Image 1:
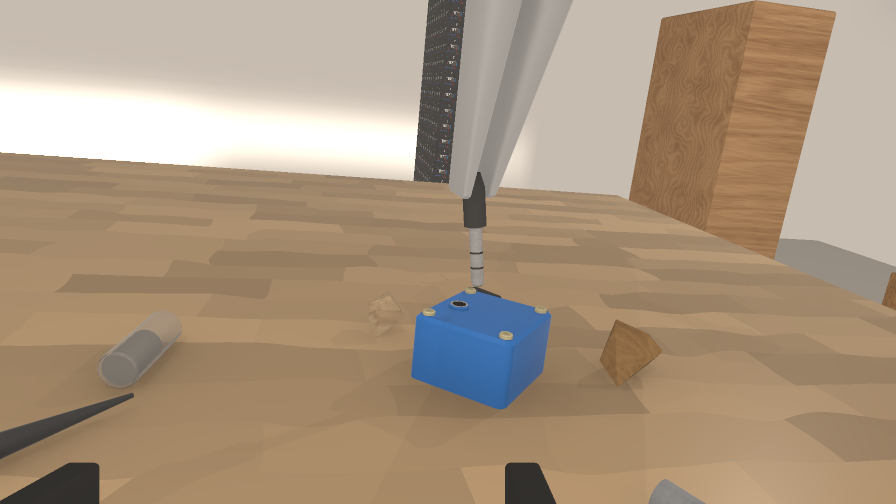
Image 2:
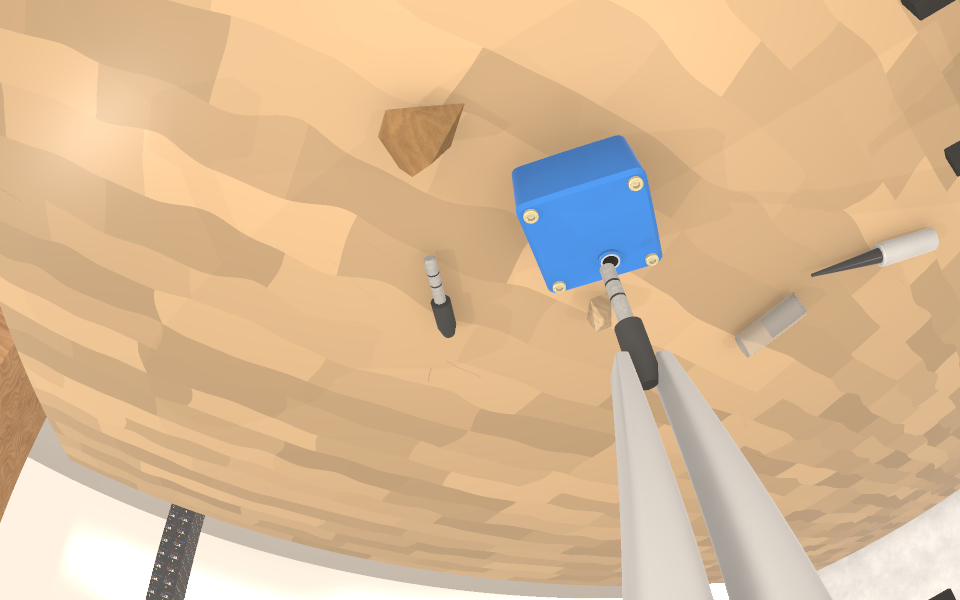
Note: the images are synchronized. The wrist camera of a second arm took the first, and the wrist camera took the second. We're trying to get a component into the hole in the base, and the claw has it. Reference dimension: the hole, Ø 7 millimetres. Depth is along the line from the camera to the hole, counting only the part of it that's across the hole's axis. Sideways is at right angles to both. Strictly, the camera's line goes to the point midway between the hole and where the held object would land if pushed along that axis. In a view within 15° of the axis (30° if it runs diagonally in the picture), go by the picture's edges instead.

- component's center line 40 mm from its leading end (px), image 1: (474, 205)
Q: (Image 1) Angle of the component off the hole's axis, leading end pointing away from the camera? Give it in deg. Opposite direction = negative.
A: -1
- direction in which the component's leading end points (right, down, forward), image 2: [-0.11, -0.76, 0.64]
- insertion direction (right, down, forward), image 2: [0.00, -0.69, 0.73]
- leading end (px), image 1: (477, 285)
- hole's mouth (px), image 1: (459, 303)
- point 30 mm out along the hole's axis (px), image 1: (465, 246)
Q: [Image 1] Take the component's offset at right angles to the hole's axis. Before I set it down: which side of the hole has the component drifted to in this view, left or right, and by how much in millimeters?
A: Right, 8 millimeters
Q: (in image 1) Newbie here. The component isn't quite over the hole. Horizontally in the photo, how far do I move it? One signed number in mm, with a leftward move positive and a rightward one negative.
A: +8 mm
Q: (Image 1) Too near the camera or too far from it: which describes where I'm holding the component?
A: Too near the camera.
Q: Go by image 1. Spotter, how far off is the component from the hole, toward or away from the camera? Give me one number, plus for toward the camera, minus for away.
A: +1 mm
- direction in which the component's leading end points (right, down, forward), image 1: [0.06, 0.97, 0.24]
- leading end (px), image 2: (606, 266)
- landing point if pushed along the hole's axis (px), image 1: (475, 306)
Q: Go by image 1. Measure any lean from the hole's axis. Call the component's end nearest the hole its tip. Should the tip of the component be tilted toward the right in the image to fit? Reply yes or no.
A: no
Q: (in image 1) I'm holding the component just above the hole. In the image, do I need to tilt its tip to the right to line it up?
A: No
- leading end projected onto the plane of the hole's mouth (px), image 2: (601, 250)
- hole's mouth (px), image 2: (610, 262)
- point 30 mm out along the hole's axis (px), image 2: (625, 310)
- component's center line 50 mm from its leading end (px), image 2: (644, 371)
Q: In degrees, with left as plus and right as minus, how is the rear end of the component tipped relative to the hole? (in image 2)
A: -3°
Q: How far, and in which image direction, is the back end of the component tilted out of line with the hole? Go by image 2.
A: 3° to the right
